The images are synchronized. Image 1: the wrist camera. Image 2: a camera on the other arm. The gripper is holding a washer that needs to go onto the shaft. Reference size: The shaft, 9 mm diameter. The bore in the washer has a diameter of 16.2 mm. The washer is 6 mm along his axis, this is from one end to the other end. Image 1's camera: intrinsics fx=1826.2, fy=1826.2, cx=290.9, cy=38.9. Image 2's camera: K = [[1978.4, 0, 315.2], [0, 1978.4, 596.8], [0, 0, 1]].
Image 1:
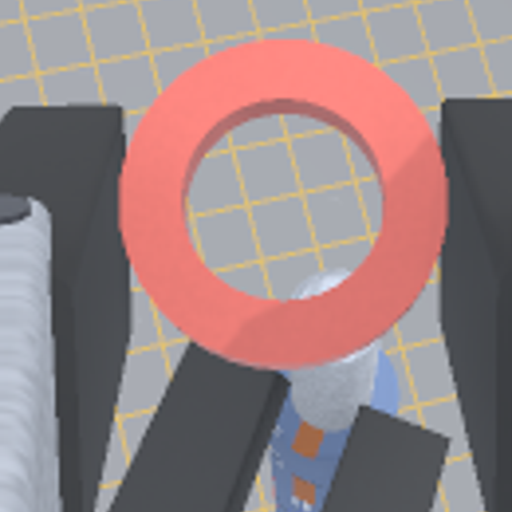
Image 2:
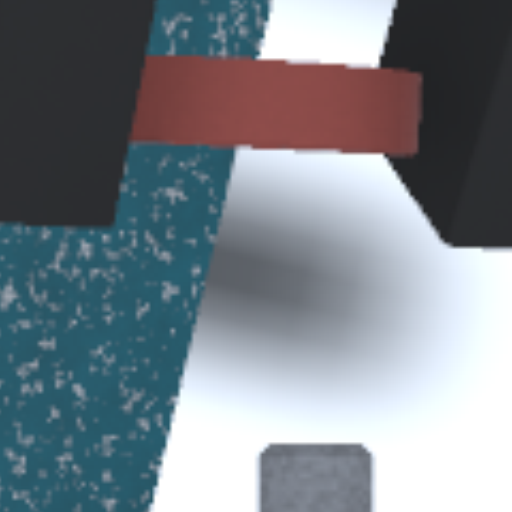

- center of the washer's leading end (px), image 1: (284,210)
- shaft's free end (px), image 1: (335,313)
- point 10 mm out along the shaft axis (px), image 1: (337,284)
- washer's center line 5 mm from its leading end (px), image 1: (283,200)
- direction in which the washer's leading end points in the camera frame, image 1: [0.01, 0.25, 0.97]
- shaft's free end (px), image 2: (315,442)
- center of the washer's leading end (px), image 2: (247,147)
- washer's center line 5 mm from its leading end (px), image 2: (250,80)
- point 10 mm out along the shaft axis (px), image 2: (315,312)
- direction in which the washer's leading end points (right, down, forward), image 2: [-0.05, 0.98, 0.21]
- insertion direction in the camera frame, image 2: [0.00, 1.00, 0.08]
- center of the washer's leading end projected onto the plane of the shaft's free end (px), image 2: (248,442)
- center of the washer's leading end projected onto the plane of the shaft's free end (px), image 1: (287,283)
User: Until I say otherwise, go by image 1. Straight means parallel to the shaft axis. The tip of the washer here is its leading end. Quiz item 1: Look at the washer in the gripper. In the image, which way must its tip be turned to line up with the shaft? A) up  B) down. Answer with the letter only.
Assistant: B
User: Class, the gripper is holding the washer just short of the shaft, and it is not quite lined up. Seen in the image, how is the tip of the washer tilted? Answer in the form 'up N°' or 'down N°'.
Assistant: up 8°
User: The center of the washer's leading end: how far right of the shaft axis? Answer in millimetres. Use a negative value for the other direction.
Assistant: -4
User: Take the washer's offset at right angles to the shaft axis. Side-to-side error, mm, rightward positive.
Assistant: -4 mm
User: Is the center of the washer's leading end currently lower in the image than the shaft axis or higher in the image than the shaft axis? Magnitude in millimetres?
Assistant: 3 mm higher
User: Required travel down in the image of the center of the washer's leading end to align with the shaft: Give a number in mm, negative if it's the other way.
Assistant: 3
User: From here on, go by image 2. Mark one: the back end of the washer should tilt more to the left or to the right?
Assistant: left
